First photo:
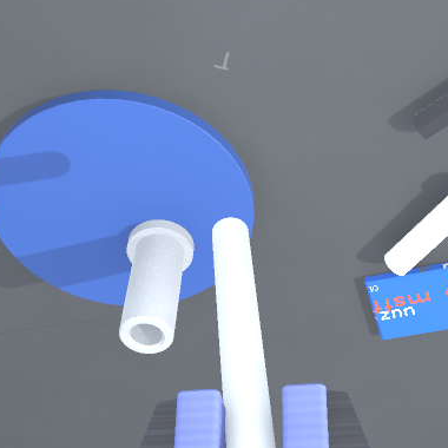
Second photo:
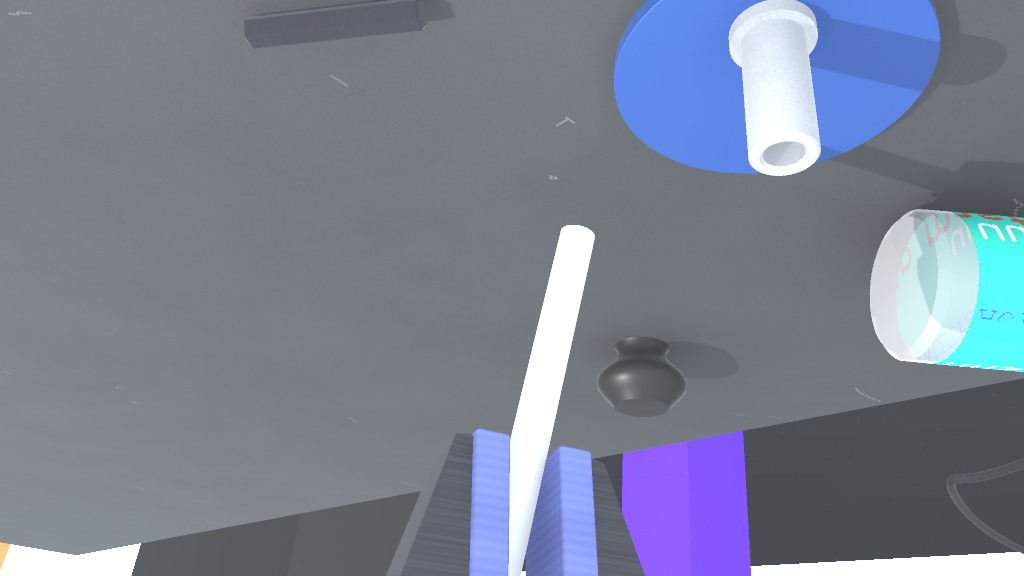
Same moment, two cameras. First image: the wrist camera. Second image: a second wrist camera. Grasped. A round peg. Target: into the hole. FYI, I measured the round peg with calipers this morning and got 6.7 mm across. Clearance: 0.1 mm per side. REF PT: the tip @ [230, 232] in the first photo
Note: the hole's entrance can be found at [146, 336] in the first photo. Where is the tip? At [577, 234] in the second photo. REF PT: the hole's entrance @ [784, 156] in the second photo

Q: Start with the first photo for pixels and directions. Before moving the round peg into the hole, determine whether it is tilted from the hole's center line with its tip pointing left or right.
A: left
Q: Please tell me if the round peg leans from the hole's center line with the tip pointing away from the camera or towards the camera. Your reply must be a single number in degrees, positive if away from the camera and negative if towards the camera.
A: 7
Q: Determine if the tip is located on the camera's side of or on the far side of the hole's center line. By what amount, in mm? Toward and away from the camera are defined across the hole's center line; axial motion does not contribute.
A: camera's side, 37 mm
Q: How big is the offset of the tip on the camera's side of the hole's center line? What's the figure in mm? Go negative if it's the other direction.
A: 37
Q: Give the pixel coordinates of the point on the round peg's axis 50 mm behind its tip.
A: [250, 438]
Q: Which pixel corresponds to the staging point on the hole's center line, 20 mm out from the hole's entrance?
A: [133, 412]
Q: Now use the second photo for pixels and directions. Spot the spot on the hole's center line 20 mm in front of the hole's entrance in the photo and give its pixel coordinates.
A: [794, 257]
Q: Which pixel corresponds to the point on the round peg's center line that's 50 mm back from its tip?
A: [519, 488]
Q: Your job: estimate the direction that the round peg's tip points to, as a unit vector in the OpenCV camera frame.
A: [0.23, -0.88, 0.42]
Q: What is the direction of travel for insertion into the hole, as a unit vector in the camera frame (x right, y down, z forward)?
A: [0.09, -0.88, 0.47]
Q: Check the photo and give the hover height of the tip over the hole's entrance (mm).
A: 5 mm
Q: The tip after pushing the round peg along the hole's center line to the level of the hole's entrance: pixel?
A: [579, 211]
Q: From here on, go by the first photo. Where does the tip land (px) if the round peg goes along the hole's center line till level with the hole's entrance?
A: [231, 213]
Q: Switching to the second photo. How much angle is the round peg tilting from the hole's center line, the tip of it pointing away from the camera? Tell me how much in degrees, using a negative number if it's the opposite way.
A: -1
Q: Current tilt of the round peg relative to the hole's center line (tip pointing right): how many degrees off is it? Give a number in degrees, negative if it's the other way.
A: 9
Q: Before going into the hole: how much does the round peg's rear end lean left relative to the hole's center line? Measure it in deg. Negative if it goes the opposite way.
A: 9
